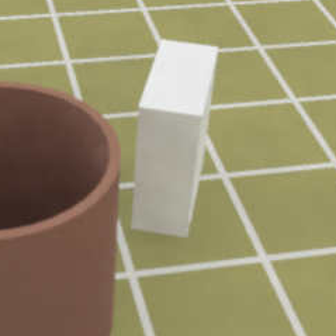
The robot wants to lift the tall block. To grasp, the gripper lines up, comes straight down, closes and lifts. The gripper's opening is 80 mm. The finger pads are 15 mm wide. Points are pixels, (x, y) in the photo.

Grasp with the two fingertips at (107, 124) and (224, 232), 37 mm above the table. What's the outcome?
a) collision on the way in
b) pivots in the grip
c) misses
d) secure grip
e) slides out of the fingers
e
